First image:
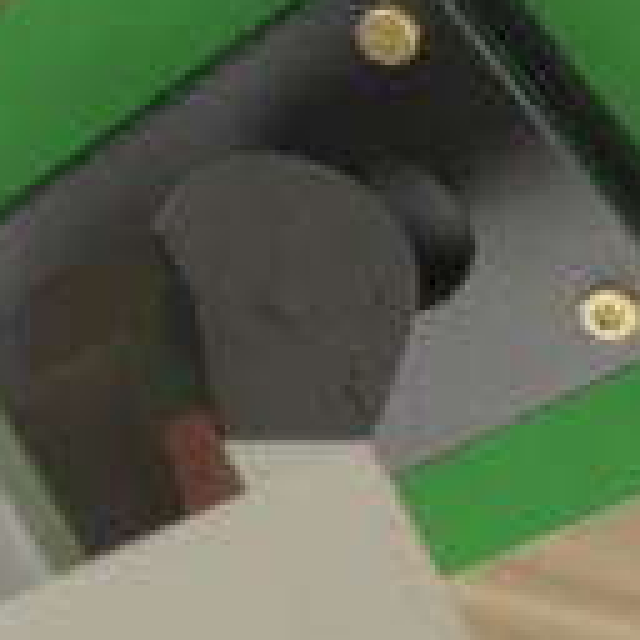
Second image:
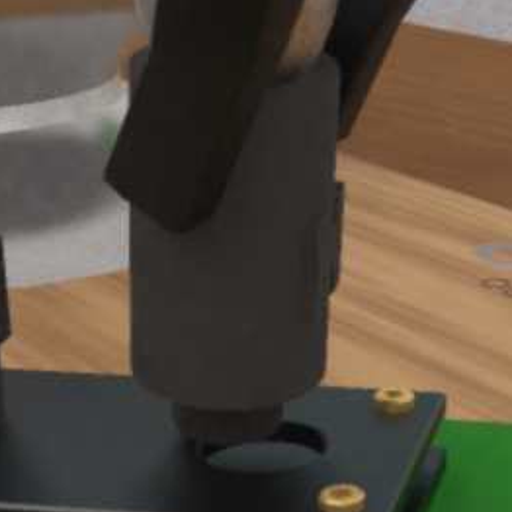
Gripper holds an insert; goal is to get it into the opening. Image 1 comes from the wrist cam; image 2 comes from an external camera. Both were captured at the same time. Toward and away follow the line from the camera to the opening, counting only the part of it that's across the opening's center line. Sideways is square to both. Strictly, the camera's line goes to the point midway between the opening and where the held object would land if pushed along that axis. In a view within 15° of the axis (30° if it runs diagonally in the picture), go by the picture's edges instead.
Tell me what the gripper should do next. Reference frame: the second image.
Swing the insert's rear end 4° to the left and 7° away from the viewer, pivoting on its tip. Move the insert 3.9 mm to the right and 6.0 mm toward the viewer. Then guide it straight in.
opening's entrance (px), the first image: (386, 235)
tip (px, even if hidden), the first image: (302, 227)
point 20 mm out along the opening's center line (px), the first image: (301, 361)
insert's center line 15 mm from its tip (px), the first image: (260, 322)
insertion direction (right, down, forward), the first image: [0.45, -0.50, 0.74]
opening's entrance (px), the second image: (262, 445)
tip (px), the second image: (227, 419)
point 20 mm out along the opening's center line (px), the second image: (254, 280)
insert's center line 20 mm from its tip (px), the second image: (230, 265)
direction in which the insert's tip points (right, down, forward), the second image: [-0.06, 0.89, 0.45]
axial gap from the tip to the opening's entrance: 1.0 mm
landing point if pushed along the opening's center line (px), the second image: (227, 427)
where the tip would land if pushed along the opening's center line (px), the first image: (306, 221)
